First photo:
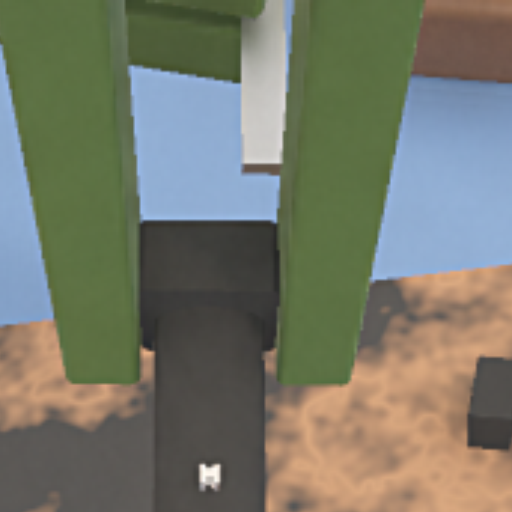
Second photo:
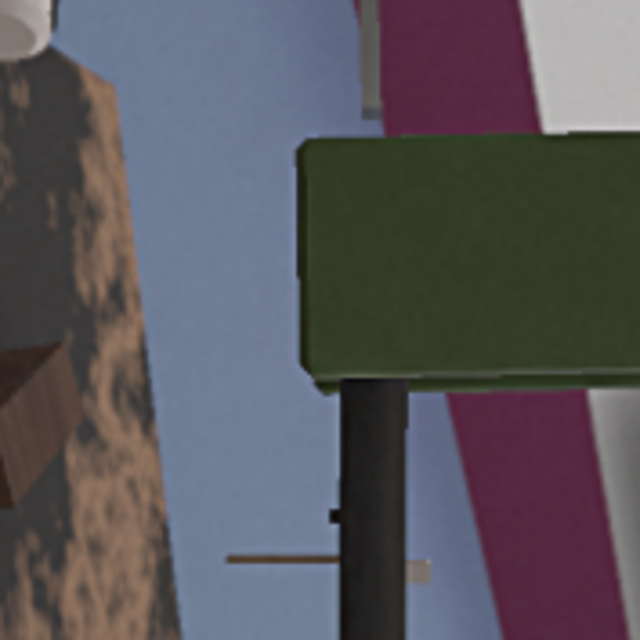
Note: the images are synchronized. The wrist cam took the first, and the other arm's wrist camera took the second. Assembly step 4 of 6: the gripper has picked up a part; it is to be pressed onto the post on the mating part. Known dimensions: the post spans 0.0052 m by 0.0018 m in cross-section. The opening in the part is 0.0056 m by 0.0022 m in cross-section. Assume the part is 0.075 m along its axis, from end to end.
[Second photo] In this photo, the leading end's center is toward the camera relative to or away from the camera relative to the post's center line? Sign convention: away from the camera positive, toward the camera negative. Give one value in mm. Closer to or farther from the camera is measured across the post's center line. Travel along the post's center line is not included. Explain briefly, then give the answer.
The second photo: leading end at (375, 225), post at (371, 113)
The first photo: leading end at (208, 251), post at (264, 169)
Let g be the gap along the axis, d the offset away from the second photo's camera, and s the offset to the right in the second photo
s ≈ 0.1 mm
In the second photo it looks 9.6 mm out along the axis: 0.97 g + 0.23 d = 9.6
In the first photo it looks -6.4 mm across the axis (right is positive): 1.0 d + 0.05 s = -6.4
Solving: g = 11.4 mm, d = -6.4 mm
Answer: -6.4
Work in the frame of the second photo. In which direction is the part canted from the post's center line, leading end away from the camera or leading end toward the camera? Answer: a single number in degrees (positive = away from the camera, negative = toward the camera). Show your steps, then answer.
If it were straight, the part would be seen about 81° from end-on
It's seen about 81° from end-on
Its back end leans 81 - 81 = 0°
Answer: 0
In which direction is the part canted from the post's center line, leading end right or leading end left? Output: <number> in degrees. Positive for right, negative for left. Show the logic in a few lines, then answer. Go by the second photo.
Leading end at (375, 225)
30 mm back along its center line: (372, 578)
If it were straight, that would be at (382, 578)
The difference has a component of 10.4 px left
At about 11.83 px/mm, that's 10.4 / 11.83 = 0.9 mm
Its back end leans asin(0.9 / 30) = 2° that way, so its leading end points right
Answer: 2
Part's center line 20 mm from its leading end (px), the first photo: (209, 412)
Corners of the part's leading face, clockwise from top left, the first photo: (138, 217), (278, 218), (273, 283), (143, 282)
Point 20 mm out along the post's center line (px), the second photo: (375, 332)
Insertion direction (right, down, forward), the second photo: [-0.02, -0.99, 0.12]
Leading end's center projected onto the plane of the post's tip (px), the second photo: (372, 96)
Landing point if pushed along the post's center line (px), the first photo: (208, 168)
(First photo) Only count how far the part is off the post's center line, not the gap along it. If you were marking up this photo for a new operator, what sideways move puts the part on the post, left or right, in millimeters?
Right, 6.4 mm
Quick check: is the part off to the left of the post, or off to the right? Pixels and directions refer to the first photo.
It's off to the left.
